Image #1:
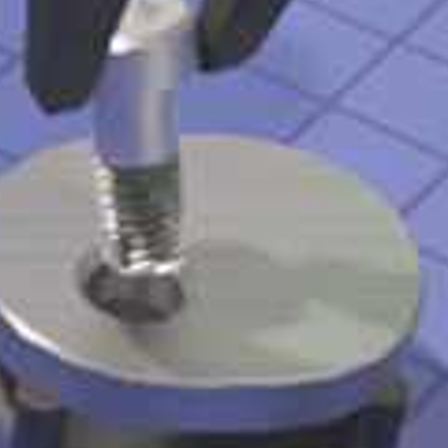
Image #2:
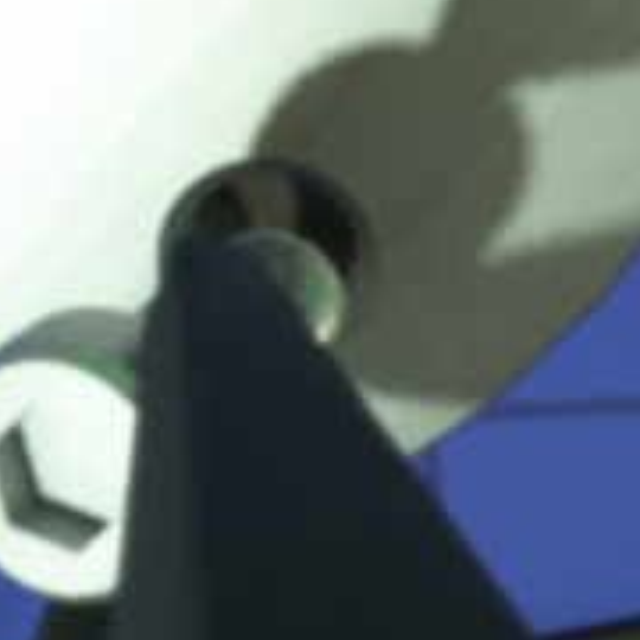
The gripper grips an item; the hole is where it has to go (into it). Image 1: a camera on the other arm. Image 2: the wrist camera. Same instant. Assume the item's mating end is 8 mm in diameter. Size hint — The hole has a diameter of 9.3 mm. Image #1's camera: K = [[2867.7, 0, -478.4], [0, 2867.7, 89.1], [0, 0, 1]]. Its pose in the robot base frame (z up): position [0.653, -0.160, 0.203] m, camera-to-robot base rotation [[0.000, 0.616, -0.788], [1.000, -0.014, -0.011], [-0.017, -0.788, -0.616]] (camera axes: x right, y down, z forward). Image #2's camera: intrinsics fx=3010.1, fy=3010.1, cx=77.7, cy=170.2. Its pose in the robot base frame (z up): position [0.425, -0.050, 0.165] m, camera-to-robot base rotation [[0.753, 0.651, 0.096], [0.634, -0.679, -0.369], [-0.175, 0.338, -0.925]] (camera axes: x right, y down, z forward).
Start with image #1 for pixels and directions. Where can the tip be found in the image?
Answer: [146, 256]

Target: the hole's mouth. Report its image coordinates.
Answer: [136, 281]

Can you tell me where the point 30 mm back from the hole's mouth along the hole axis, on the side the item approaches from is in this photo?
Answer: [175, 27]

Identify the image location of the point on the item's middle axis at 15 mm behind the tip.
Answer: [133, 113]

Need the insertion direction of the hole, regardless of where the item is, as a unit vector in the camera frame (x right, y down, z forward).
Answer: [0.02, 0.79, 0.62]

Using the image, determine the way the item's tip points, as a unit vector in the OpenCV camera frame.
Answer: [0.17, 0.90, 0.40]

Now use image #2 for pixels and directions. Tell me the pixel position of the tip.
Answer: [276, 301]

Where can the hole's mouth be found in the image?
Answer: [266, 263]

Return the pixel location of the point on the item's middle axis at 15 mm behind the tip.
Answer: [152, 401]

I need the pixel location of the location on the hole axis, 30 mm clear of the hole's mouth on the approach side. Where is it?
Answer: [184, 521]

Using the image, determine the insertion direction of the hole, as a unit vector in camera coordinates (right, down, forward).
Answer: [0.18, -0.34, 0.92]

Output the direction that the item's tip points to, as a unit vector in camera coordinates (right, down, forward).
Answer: [0.44, -0.27, 0.86]

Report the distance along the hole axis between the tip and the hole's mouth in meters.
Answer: 0.0040 m

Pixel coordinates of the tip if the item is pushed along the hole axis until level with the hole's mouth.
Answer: [284, 272]

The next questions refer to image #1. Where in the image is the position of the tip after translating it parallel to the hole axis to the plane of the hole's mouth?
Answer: [141, 288]

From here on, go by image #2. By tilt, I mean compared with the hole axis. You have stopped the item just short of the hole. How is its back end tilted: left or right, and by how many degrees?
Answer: Left, 16°

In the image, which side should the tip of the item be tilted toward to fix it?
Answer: Left

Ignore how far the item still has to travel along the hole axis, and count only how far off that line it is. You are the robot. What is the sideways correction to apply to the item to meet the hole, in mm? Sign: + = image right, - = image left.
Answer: -1.0 mm

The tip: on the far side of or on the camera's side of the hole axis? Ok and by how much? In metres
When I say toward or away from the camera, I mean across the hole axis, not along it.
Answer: far side, 0.0002 m

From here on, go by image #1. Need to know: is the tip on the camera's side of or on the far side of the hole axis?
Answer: camera's side
